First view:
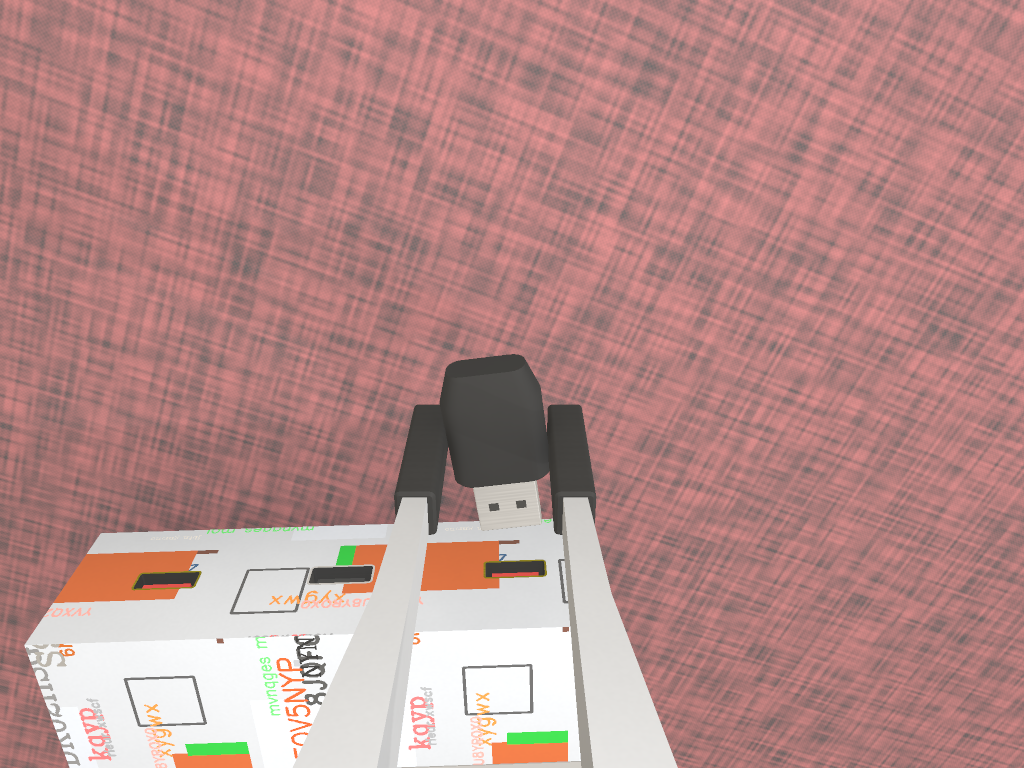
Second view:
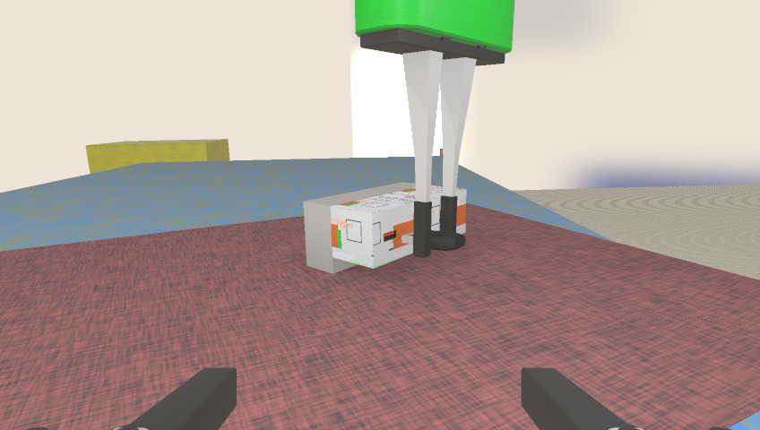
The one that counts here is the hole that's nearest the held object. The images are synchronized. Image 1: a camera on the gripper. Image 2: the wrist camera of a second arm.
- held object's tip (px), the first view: (511, 521)
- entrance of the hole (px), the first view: (514, 569)
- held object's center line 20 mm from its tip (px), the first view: (497, 437)
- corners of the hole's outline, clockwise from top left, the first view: (485, 562), (543, 560), (545, 575), (485, 577)
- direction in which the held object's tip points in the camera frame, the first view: [0.13, 0.86, 0.49]
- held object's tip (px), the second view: (406, 237)
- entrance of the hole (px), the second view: (390, 235)
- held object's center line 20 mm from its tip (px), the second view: (435, 240)
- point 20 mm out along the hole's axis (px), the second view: (415, 241)
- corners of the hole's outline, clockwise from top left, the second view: (383, 234), (396, 230), (396, 237), (383, 241)
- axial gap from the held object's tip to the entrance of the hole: 12.7 mm
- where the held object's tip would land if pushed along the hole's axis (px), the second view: (390, 234)
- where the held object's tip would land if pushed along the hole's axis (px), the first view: (512, 572)

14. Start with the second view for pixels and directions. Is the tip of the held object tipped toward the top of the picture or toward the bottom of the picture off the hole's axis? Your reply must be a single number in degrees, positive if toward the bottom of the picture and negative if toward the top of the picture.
5.1

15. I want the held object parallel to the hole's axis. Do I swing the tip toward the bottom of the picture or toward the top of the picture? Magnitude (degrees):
5.1° up

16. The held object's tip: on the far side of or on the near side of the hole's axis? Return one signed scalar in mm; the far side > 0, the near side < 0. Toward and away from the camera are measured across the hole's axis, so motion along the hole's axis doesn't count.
0.1

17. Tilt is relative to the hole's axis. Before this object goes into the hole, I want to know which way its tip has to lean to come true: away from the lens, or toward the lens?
Away from the lens

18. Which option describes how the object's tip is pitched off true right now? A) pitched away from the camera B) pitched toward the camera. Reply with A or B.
B
